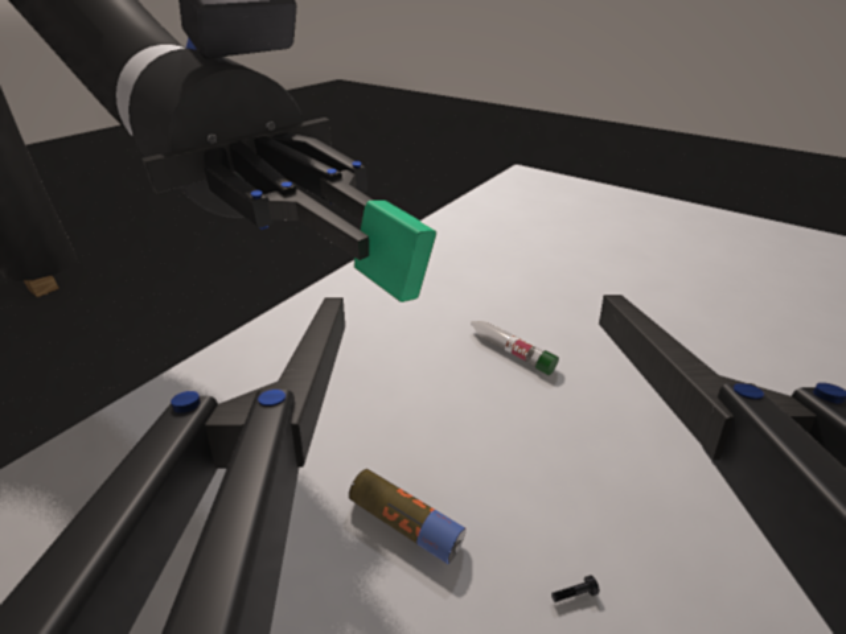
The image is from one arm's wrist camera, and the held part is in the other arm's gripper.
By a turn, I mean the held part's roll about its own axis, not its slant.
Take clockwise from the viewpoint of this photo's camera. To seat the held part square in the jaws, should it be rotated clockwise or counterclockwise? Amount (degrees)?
counterclockwise, 17°
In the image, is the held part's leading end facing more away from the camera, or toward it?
toward
